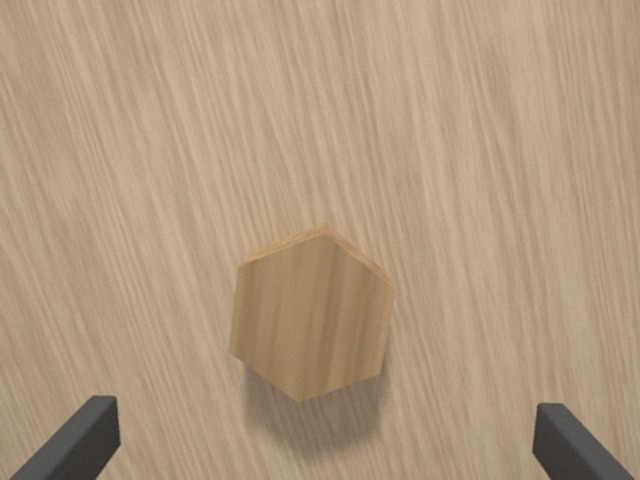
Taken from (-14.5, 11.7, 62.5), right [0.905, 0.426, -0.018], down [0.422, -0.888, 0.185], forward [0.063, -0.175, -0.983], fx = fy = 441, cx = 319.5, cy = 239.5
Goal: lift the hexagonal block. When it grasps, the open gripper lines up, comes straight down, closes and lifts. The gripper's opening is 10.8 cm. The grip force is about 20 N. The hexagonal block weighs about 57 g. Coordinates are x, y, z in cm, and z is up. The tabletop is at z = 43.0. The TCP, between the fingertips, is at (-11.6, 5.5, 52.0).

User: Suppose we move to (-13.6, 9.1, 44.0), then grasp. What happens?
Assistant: A finger catches its edge, and pushes it aside.

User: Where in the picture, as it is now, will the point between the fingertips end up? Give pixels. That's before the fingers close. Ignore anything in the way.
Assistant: (321, 222)

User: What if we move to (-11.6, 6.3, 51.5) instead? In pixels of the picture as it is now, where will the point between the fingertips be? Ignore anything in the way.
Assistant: (339, 386)
